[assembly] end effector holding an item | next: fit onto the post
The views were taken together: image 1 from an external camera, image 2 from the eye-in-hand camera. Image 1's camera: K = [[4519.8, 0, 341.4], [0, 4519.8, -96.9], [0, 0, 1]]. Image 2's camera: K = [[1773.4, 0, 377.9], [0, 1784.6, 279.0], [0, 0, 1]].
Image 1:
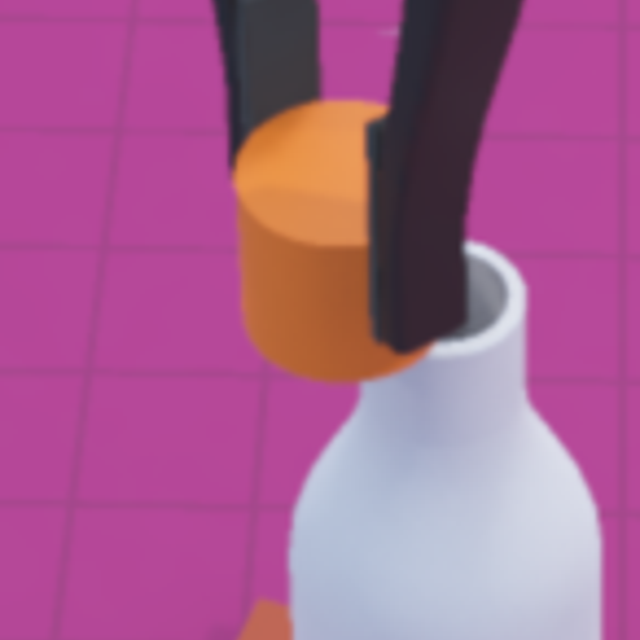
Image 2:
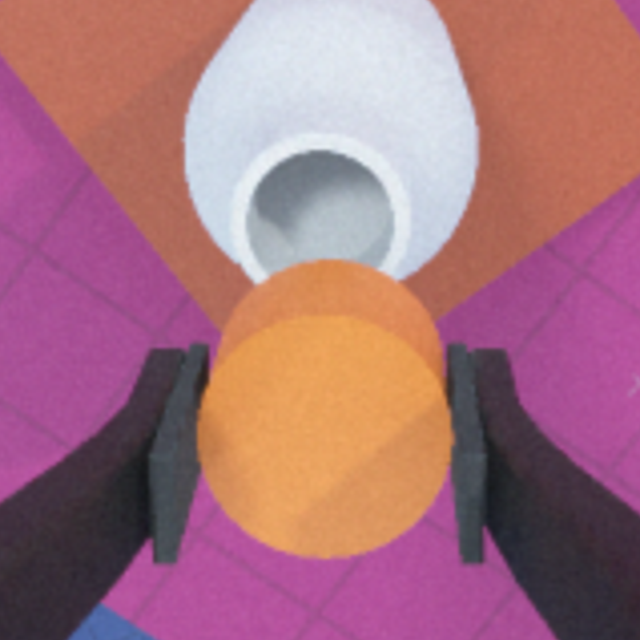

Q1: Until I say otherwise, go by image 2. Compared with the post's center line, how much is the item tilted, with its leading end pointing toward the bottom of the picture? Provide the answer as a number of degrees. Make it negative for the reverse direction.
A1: 0.0
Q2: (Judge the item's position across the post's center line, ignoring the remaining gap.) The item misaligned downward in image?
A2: Yes
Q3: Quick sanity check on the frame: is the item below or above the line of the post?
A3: Below
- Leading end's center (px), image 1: (345, 310)
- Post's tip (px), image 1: (442, 295)
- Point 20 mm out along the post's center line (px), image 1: (440, 172)
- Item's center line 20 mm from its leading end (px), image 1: (341, 185)
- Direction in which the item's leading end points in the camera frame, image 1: [0.02, 0.77, 0.64]
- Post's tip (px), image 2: (320, 223)
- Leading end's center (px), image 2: (330, 369)
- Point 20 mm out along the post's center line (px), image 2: (313, 268)
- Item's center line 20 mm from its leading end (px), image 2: (325, 431)
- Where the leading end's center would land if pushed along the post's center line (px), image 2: (332, 351)
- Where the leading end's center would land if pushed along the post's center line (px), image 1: (347, 350)
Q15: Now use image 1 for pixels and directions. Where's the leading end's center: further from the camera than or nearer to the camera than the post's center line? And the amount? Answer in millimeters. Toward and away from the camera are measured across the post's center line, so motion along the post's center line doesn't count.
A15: Nearer, 8.8 mm
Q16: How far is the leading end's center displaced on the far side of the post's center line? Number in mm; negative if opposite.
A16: -8.8
